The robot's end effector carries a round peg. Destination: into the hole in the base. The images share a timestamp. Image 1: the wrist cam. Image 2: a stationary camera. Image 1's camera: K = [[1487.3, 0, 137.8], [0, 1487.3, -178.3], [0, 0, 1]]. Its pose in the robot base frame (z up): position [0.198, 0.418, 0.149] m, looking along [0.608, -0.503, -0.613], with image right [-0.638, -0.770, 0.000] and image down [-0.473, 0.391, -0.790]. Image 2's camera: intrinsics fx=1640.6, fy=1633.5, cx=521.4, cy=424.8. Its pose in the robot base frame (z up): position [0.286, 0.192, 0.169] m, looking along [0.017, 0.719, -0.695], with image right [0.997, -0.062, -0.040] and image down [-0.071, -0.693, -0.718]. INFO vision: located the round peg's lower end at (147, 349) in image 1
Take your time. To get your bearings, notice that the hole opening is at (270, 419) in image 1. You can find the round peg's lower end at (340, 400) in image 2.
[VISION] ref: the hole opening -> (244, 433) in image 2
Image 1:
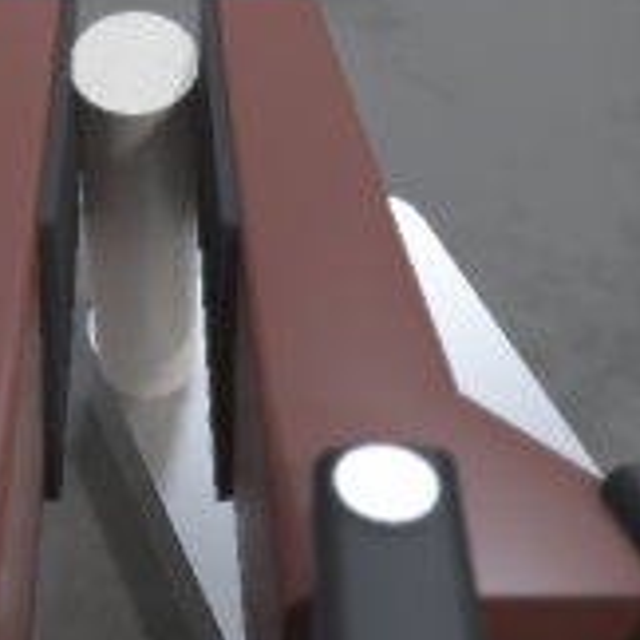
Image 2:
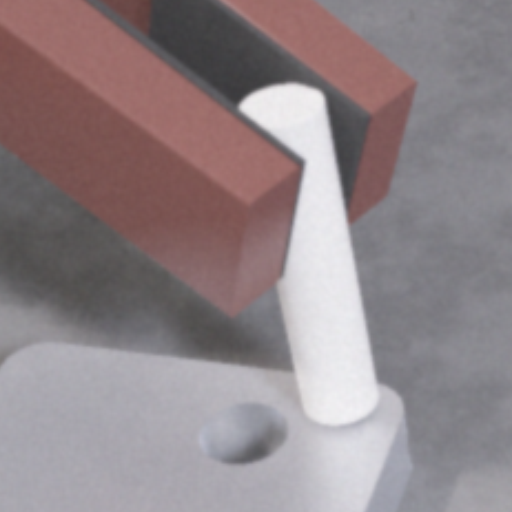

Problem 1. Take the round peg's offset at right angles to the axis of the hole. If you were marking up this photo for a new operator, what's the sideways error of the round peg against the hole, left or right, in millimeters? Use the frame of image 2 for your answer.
Right, 14 mm
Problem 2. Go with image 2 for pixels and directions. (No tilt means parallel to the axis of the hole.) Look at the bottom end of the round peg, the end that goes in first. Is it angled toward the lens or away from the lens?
toward
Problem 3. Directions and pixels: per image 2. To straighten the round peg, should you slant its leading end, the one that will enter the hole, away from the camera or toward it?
away
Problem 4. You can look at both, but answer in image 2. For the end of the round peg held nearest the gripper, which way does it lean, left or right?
left
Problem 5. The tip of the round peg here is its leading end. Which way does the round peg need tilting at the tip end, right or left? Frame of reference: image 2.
Left
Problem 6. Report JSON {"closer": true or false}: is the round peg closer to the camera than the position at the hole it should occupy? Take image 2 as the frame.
{"closer": false}
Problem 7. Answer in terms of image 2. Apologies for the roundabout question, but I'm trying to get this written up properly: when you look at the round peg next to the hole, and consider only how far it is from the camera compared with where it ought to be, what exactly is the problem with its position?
It's too far from the camera
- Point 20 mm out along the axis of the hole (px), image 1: (282, 299)
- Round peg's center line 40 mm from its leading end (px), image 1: (136, 111)
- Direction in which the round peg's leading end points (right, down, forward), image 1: [0.03, 0.74, 0.67]
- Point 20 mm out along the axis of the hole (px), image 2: (220, 323)
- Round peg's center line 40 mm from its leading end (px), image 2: (290, 154)
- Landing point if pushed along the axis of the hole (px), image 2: (341, 403)
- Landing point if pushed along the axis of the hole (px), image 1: (147, 352)
